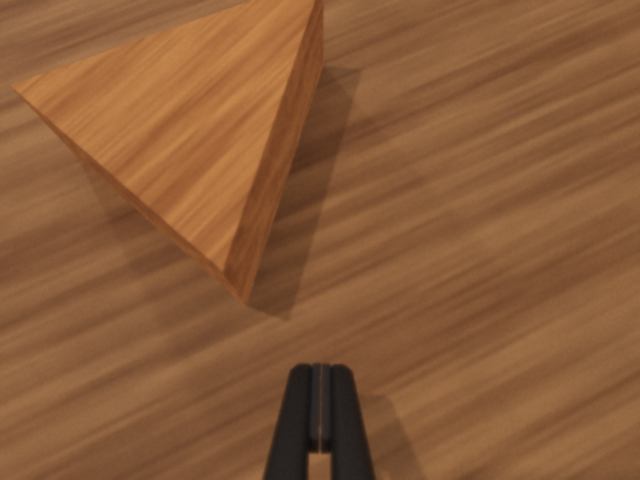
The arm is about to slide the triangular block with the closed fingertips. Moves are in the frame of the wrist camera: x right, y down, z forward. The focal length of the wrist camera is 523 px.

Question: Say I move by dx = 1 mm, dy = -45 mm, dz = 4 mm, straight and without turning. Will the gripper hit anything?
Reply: No.

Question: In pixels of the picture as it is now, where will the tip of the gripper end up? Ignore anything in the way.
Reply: (324, 140)

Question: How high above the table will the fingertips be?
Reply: 41 mm

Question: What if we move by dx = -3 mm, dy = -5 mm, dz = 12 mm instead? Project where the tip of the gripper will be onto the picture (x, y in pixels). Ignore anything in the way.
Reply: (307, 335)

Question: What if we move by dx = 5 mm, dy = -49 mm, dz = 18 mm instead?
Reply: (344, 134)
